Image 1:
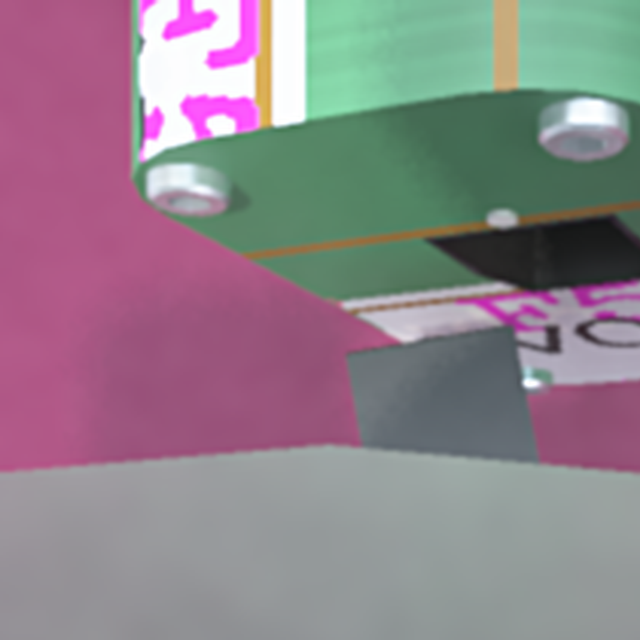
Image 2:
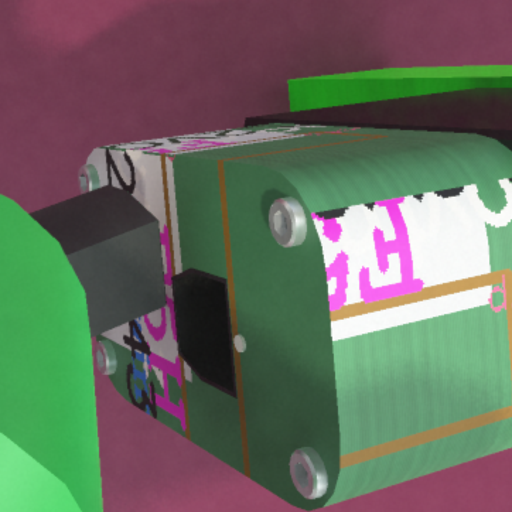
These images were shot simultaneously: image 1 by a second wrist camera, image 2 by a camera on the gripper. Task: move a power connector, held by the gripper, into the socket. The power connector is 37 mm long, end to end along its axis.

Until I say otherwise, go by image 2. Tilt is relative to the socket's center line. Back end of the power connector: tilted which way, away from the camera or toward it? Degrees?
Away from the camera, 3.4°
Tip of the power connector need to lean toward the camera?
No
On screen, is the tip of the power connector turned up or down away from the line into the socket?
up
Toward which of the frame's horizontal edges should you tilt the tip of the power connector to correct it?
Toward the bottom edge
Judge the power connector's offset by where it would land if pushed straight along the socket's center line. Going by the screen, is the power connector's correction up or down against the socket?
The correction is down on the screen.
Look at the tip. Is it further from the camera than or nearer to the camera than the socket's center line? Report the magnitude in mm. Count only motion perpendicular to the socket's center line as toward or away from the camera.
1.0 mm further
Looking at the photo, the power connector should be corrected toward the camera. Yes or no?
Yes
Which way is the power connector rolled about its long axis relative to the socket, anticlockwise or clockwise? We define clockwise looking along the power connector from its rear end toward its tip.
clockwise
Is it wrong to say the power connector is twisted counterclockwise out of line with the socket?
Yes
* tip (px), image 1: (436, 364)
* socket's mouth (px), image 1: (556, 257)
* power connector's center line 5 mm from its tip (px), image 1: (447, 426)
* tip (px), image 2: (137, 237)
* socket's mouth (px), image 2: (202, 326)
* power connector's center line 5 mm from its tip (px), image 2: (101, 251)
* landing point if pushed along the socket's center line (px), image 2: (179, 229)
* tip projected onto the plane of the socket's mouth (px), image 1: (436, 289)
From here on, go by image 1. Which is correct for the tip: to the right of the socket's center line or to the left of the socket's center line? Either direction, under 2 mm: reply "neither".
left
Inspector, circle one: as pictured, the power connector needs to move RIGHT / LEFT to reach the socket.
Right
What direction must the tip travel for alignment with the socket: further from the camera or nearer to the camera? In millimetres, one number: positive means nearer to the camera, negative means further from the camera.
8.4
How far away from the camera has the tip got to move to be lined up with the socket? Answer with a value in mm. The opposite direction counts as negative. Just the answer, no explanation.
-8.4
